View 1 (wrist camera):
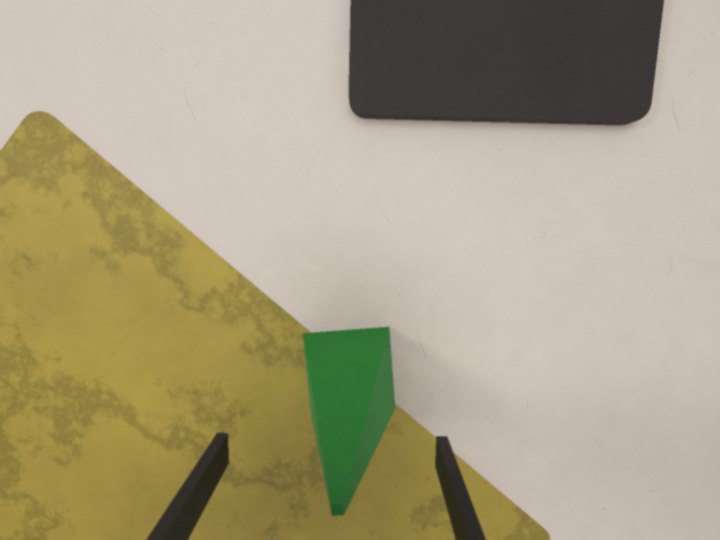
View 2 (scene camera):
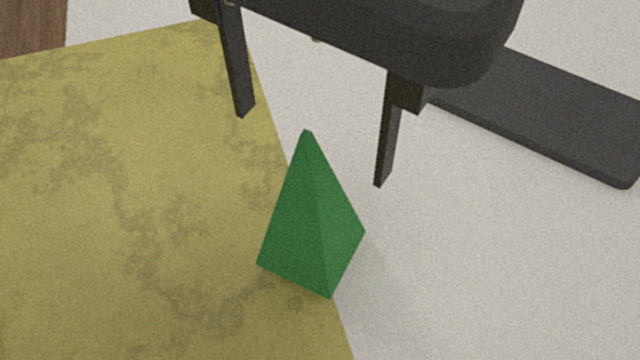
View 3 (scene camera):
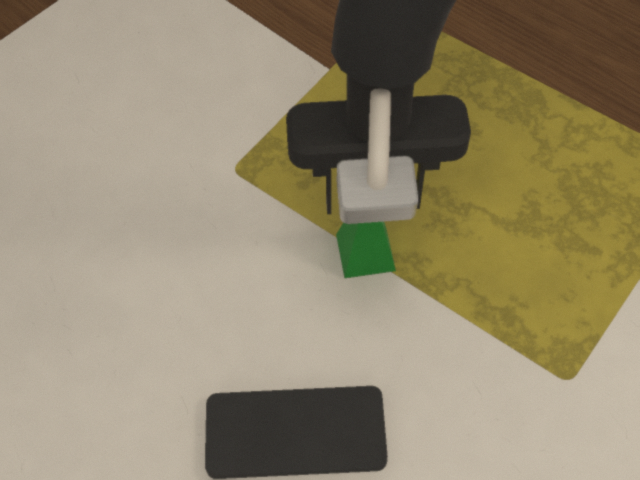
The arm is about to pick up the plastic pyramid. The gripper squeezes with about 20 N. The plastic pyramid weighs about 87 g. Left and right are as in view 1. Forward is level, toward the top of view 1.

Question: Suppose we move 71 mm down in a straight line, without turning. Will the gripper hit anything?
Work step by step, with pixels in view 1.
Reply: Path of the gripper's tip: (332, 447) to (342, 369)
Height above the table: 90 mm to 19 mm
After 65 mm, the body of the gripper hits the plastic pyramid at (331, 512).
Answer: Yes.
